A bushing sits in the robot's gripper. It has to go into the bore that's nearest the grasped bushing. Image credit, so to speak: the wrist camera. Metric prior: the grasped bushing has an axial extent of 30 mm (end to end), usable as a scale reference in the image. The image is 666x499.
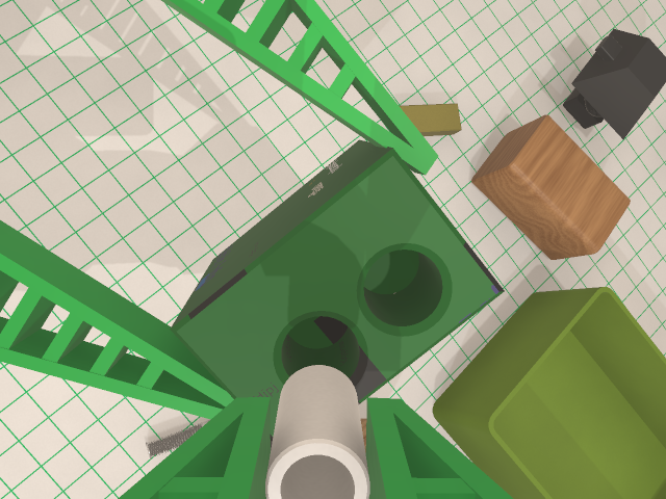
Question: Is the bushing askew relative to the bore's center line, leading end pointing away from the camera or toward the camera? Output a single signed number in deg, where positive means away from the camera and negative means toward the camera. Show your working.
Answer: If it were straight, the bushing would be seen about 24° from end-on
It's seen about 22° from end-on
Its back end leans 24 - 22 = 2° toward the camera, so its leading end points away from the camera
=> 2
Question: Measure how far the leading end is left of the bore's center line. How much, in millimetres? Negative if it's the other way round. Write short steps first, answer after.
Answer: Leading end at (318, 402), bore at (320, 356)
Gap along the axis ≈ 17.6 mm
Pushed straight in, it lands at (315, 366)
Its miss has a component of 6.0 px left
Scale that way ≈ 4.89 px/mm
Offset = 6.0 / 4.89 = 1.2 mm
=> 1.2
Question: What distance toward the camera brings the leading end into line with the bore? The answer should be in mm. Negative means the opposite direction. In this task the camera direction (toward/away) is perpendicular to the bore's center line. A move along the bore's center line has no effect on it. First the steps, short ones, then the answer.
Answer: Leading end at (318, 402), bore at (320, 356)
Gap along the axis ≈ 17.6 mm
Pushed straight in, it lands at (315, 366)
Its miss has a component of 9.3 px away from the camera
Scale that way ≈ 4.63 px/mm
Offset = 9.3 / 4.63 = 2.0 mm
=> 2.0
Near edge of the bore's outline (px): (317, 318)
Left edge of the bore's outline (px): (281, 360)
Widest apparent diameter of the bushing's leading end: 78 px
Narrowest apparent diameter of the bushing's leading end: 74 px
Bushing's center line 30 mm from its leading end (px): (317, 489)
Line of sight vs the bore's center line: 20°
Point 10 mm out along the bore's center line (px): (322, 375)
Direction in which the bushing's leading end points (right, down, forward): [-0.02, -0.15, 0.99]
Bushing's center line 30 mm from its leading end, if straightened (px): (326, 497)
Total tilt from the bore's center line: 3°
